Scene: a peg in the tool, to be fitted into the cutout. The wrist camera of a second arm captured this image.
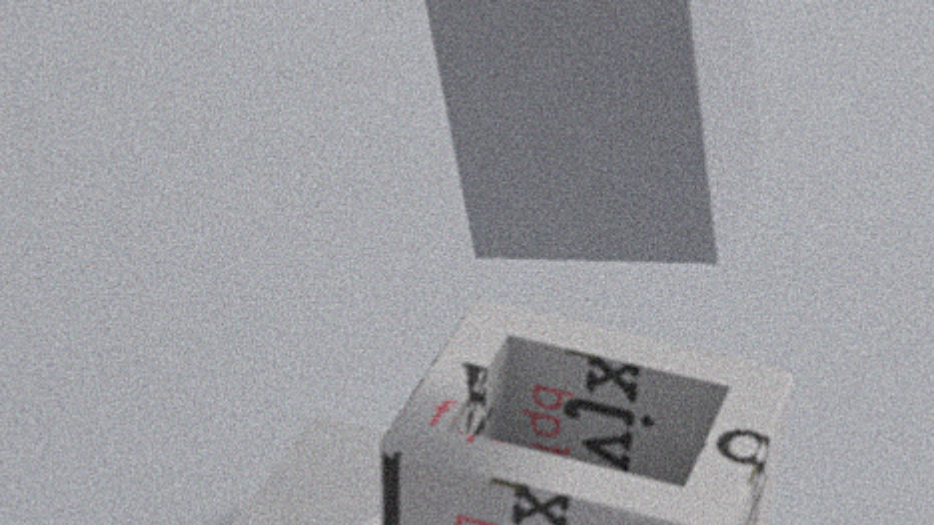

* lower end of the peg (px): (620, 216)
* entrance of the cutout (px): (592, 407)
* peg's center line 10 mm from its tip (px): (604, 107)
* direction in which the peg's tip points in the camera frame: [0.18, 0.79, 0.59]
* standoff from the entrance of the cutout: 18 mm
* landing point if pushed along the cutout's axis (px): (604, 385)

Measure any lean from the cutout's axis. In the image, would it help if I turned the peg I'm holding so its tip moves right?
No

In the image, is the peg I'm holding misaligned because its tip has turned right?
Yes

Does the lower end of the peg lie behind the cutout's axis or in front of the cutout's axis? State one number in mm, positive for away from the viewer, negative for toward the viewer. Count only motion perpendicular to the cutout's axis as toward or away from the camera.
3

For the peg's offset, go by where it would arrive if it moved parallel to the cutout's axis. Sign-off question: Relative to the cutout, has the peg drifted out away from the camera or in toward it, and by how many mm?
Out away from the camera, 3 mm

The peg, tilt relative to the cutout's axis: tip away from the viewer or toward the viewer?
toward

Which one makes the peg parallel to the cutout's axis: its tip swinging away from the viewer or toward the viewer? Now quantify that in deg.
away, 2.9°
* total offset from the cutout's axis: 4 mm
